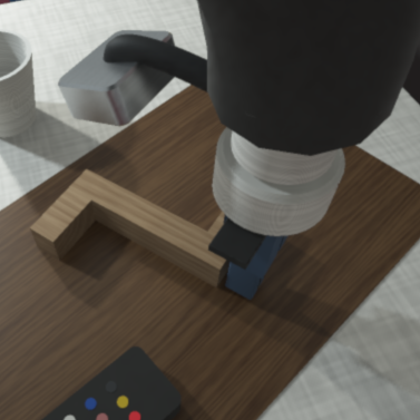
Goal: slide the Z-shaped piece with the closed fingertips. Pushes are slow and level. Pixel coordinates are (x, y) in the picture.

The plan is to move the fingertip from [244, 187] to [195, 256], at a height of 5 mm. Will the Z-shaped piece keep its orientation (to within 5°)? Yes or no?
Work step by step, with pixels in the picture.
In the picture, it goes mostly down.
The center of mass is at [148, 225]. Projected to the push's height, it's at [148, 232].
The push's line passes right of the center of mass.
Pushing down, right of the center of mass, turns it clockwise.
Answer: No
